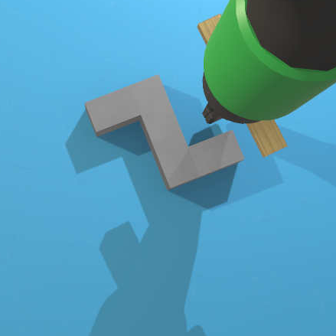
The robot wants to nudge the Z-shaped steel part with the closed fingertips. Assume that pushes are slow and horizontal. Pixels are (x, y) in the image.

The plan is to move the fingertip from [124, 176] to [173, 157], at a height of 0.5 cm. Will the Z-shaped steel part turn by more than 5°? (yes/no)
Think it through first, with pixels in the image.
In the image, it goes mostly right.
The center of mass is at [162, 133].
The push's line passes below the center of mass.
Pushing right, below the center of mass, turns it counterclockwise.
Answer: yes
